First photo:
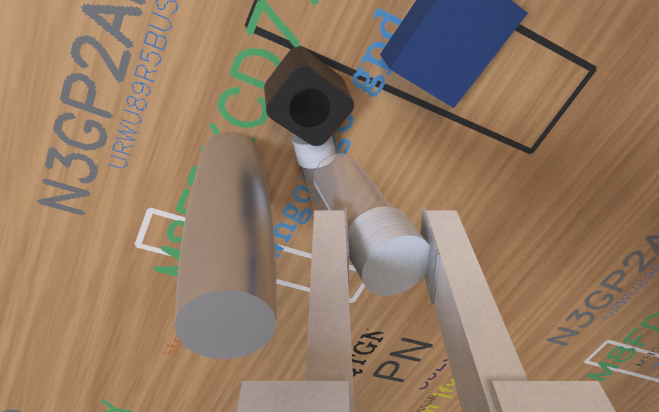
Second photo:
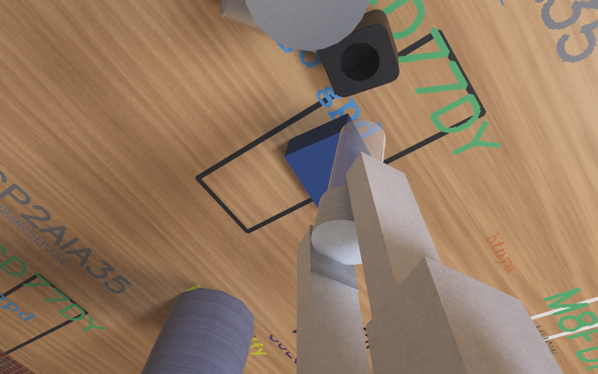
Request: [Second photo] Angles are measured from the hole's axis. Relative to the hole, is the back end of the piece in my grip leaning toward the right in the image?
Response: No

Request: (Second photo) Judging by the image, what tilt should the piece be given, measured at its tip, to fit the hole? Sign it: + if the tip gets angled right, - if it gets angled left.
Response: -3.4°

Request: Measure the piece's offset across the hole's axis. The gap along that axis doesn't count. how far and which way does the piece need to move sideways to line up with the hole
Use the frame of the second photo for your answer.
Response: 3.8 mm left

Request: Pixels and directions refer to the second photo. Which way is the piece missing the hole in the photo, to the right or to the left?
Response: It's missing it to the right.

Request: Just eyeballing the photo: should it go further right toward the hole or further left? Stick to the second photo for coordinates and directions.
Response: It should go further left.

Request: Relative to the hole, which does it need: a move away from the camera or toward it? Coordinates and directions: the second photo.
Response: toward

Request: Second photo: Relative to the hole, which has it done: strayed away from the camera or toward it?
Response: away

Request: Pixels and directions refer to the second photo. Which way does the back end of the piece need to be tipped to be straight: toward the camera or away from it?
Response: The back end needs to be tipped toward the camera.
